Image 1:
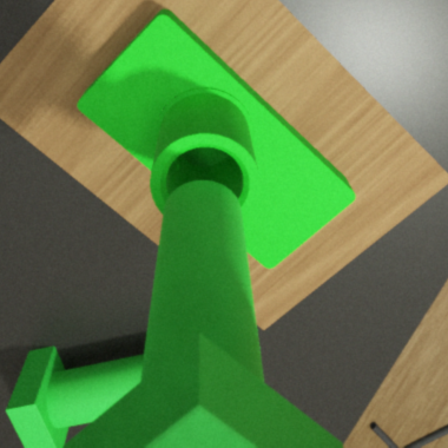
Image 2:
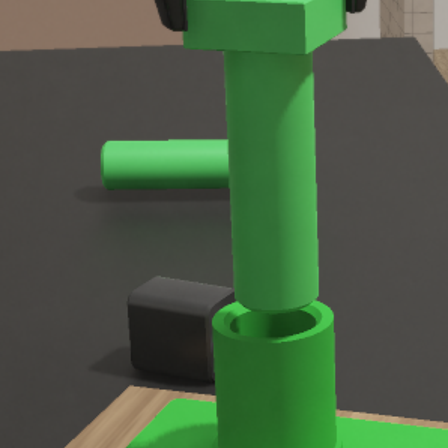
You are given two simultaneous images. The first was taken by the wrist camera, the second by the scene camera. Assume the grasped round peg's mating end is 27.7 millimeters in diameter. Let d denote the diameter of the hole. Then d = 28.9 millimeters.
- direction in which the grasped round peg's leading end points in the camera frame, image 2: [0.00, 0.96, 0.29]
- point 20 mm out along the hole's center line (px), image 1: (205, 213)
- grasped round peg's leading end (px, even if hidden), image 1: (202, 212)
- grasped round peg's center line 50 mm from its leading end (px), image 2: (271, 155)
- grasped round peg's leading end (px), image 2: (277, 299)
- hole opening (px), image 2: (273, 318)
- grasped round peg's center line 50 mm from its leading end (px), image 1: (202, 310)
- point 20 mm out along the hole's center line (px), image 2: (271, 262)

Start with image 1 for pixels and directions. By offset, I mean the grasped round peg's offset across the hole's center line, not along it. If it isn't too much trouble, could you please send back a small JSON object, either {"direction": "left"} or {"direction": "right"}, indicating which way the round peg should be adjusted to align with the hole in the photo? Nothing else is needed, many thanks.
{"direction": "right"}

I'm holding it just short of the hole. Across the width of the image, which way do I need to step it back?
To the right.

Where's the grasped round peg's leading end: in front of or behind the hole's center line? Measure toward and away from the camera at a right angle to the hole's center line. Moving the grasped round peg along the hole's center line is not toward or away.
behind

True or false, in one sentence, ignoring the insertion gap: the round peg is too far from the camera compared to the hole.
True, it is too far from the camera.
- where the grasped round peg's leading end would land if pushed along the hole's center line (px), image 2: (278, 324)
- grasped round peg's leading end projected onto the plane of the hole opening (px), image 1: (202, 199)
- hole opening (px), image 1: (204, 184)
